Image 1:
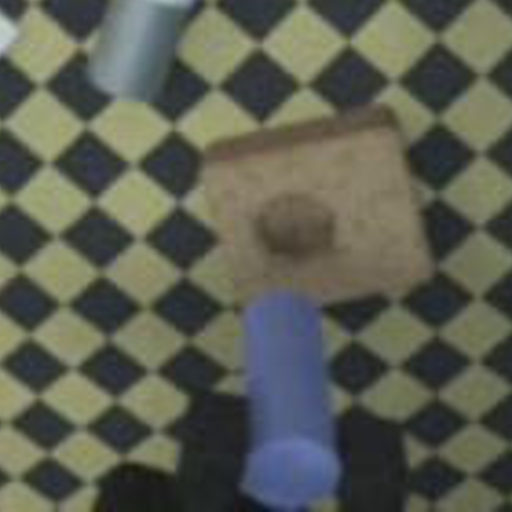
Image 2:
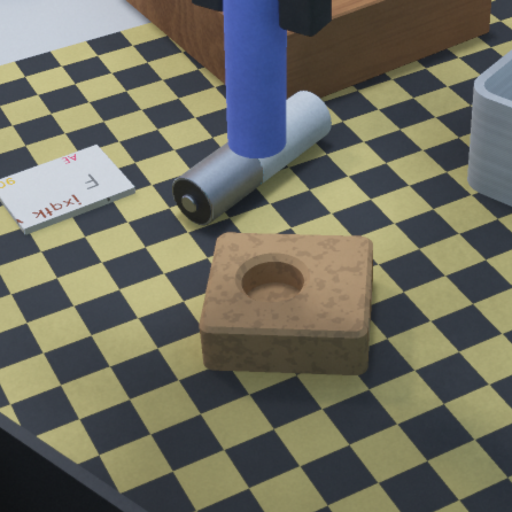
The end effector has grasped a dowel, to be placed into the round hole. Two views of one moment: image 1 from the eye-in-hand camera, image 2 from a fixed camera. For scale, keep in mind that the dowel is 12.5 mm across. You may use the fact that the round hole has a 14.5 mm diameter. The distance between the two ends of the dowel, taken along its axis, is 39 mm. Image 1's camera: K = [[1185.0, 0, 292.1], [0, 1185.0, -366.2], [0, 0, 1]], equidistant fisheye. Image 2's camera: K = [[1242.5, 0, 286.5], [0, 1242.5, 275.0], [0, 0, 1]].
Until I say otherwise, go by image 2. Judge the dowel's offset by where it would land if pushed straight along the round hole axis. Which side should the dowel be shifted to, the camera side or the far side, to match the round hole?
The camera side, 3 mm.
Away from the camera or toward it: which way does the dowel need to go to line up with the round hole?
toward
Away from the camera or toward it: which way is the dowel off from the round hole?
away
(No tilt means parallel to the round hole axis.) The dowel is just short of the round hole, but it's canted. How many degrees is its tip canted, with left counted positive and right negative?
+2°
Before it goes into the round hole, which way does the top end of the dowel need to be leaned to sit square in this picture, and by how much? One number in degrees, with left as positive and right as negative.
2°
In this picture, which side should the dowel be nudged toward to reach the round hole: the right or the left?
It should be nudged toward the right.
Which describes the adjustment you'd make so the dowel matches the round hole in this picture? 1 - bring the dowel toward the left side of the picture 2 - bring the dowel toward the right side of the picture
2
